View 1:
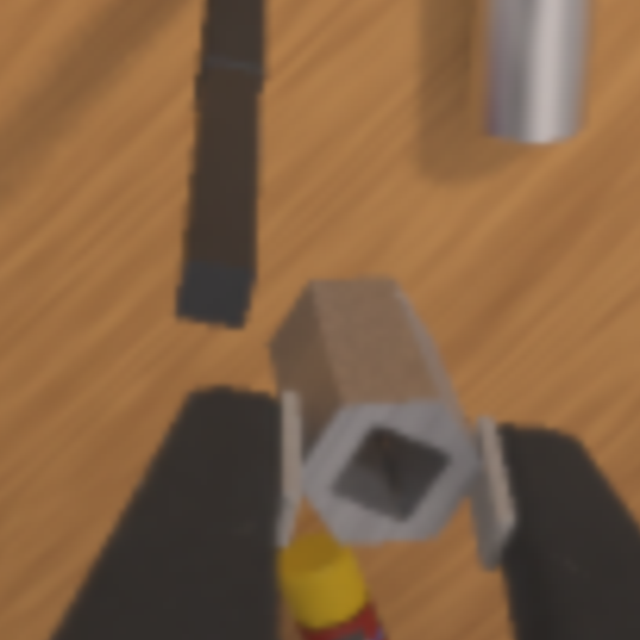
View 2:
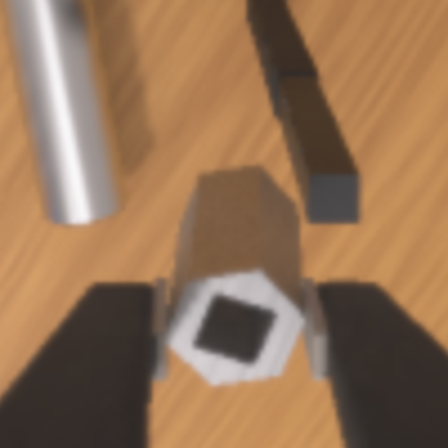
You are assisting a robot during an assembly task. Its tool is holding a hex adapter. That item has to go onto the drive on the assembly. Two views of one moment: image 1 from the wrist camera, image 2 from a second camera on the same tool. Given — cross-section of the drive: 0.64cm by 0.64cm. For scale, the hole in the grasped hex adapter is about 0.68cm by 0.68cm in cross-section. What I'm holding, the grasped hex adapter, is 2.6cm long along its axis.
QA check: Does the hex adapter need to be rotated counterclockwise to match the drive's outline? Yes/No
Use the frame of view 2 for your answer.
Yes
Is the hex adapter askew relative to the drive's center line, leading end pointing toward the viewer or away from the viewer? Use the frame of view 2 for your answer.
toward
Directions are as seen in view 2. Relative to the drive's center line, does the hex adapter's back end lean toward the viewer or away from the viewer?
away
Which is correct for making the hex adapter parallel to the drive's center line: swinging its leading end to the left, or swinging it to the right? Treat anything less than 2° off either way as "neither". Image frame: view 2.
left
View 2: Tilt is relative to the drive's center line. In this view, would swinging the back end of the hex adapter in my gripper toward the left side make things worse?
Yes
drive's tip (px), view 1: (215, 295)
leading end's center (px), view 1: (349, 339)
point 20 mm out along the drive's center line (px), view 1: (207, 411)
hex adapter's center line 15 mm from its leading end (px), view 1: (372, 413)
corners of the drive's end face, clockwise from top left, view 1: (185, 258), (258, 270), (244, 330), (173, 318)
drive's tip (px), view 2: (334, 200)
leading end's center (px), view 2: (238, 214)
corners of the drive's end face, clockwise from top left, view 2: (308, 174), (361, 174), (359, 224), (307, 225)
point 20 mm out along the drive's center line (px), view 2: (356, 262)
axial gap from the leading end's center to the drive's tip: 4.7 mm
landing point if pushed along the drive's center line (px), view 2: (236, 201)
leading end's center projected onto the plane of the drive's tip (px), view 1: (347, 314)
